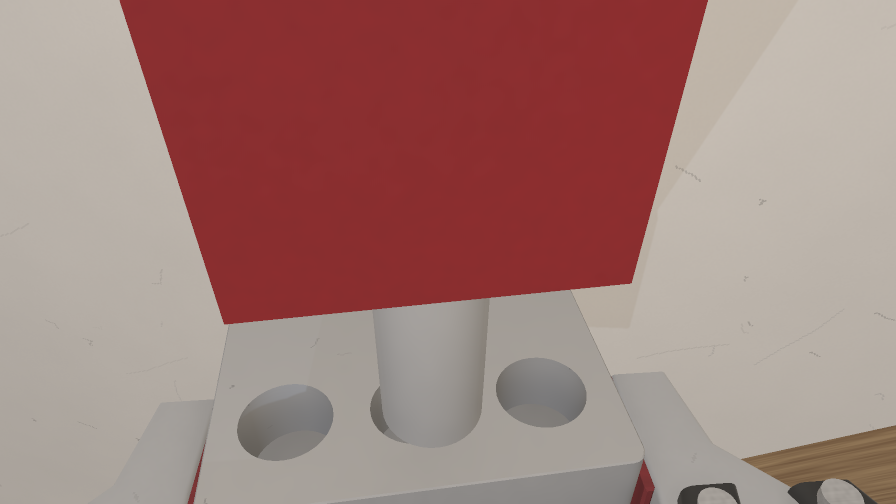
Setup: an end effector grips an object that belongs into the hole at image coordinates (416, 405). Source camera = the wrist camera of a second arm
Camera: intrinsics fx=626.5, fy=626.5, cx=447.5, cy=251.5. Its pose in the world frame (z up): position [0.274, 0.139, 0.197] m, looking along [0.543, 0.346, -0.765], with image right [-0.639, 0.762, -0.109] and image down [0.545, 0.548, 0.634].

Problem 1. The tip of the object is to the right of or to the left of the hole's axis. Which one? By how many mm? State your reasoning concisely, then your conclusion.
Tip at (432,403), hole at (416,405)
Gap along the axis ≈ 11.0 mm
Pushed straight in, it lands at (433,463)
Its miss has a component of 15.1 px to the right
Scale that way ≈ 7.87 px/mm
Offset = 15.1 / 7.87 = 1.9 mm
=> right, 1.9 mm

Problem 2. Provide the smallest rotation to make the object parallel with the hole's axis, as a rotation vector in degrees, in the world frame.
[2, -3, 1]

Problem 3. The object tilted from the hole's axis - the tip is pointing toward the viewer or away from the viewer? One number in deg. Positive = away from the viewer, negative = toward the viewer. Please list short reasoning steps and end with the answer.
If it were straight, the object would be seen about 40° from end-on
It's seen about 36° from end-on
Its back end leans 40 - 36 = 4° toward the viewer, so its tip points away from the viewer
=> +4

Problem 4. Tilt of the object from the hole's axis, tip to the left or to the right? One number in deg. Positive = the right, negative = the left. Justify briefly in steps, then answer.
Tip at (432,403)
10 mm back along its center line: (431,343)
If it were straight, that would be at (430,339)
The difference has a component of 0.7 px to the right
At about 9.9 px/mm, that's 0.7 / 9.9 = 0.1 mm
Its back end leans asin(0.1 / 10) = 1° that way, so its tip points to the left
=> -1

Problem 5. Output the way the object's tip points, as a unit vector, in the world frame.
[0.77, 0.64, -0.01]

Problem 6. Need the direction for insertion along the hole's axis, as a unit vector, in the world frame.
[0.76, 0.65, 0.05]

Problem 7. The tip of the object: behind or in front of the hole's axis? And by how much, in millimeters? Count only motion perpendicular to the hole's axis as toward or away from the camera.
in front, 9.1 mm

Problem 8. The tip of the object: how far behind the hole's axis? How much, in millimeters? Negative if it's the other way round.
-9.1

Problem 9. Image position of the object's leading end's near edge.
(434,447)

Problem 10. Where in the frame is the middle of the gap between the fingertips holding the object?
(396,101)

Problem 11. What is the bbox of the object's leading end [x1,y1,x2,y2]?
[382, 364, 481, 447]

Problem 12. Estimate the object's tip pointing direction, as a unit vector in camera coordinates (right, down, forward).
[-0.01, 0.76, 0.65]

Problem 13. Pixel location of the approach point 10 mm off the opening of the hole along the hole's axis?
(413,351)
